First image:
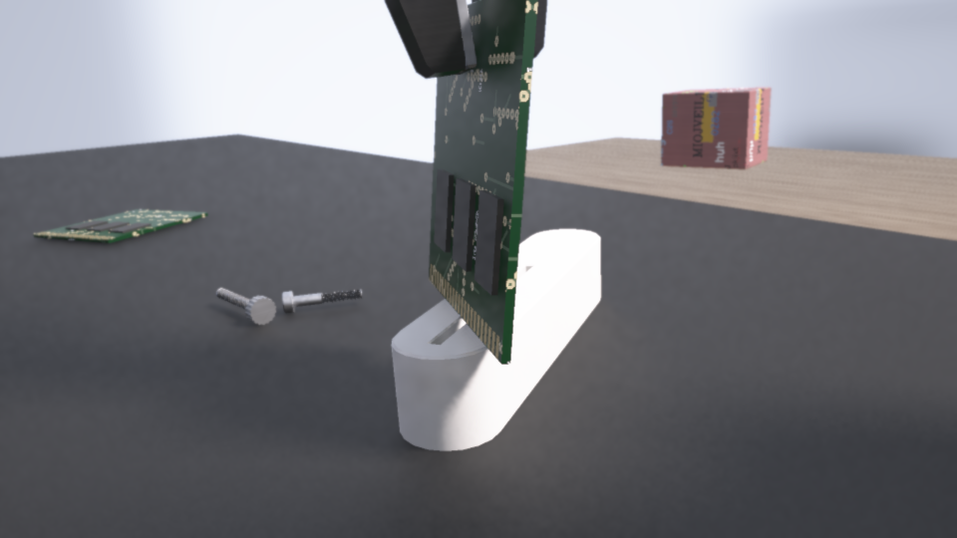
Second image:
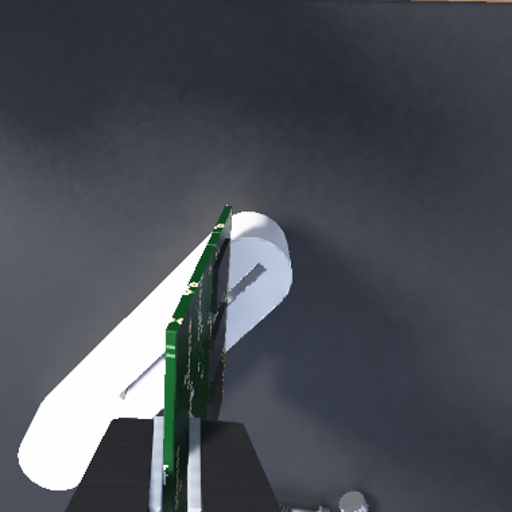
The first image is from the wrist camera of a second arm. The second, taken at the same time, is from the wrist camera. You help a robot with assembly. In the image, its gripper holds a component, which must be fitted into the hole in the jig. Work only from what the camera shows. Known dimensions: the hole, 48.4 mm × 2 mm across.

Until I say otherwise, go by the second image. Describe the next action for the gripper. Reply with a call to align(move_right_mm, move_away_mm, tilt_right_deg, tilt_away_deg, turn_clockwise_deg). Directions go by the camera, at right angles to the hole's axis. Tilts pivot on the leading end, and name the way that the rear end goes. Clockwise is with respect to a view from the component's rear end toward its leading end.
align(-7.2, 8.6, 7, 0, 40)
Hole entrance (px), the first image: [489, 298]
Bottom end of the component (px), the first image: [462, 315]
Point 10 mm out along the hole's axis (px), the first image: [486, 249]
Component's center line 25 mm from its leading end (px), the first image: [469, 178]
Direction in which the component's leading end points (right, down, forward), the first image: [-0.06, 0.97, 0.26]
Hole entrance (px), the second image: [188, 336]
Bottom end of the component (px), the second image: [223, 307]
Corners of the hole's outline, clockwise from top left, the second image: [118, 396], [258, 263], [265, 269], [124, 401]
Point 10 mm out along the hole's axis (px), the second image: [184, 360]
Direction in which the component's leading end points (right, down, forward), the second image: [0.22, -0.28, 0.93]
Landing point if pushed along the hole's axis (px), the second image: [223, 306]
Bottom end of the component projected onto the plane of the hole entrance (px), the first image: [462, 316]
